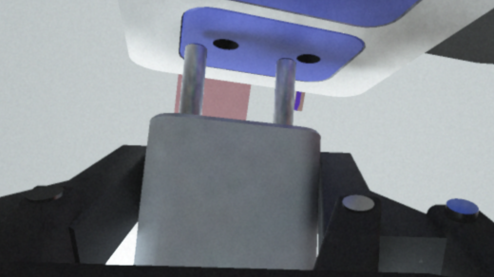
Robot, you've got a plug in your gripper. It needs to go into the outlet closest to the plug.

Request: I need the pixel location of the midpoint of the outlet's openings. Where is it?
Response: [268, 52]
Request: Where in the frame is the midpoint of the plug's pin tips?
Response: [243, 53]
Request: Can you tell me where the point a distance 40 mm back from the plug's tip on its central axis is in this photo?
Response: [228, 247]
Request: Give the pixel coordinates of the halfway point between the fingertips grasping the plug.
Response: [237, 173]
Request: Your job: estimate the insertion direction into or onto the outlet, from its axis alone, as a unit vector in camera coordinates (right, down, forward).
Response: [0.03, -0.98, 0.21]
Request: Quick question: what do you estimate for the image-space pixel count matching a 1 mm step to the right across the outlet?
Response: 4.5
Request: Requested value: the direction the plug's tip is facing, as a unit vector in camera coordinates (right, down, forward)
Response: [0.04, -0.98, 0.19]
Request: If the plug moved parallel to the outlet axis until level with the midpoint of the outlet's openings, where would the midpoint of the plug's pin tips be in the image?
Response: [243, 42]
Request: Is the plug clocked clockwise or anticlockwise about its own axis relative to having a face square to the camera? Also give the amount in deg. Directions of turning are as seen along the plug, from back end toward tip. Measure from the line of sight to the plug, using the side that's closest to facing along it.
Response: Clockwise, 7.4°
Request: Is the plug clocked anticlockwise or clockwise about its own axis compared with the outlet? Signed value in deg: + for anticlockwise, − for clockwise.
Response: 1.0
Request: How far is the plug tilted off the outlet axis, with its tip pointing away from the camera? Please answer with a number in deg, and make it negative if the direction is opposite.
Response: -1.0
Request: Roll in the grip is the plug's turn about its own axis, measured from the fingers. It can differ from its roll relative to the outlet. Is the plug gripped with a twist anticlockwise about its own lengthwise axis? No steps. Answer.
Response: No
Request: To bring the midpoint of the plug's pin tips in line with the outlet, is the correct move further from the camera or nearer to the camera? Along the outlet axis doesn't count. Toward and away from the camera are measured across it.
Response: Further
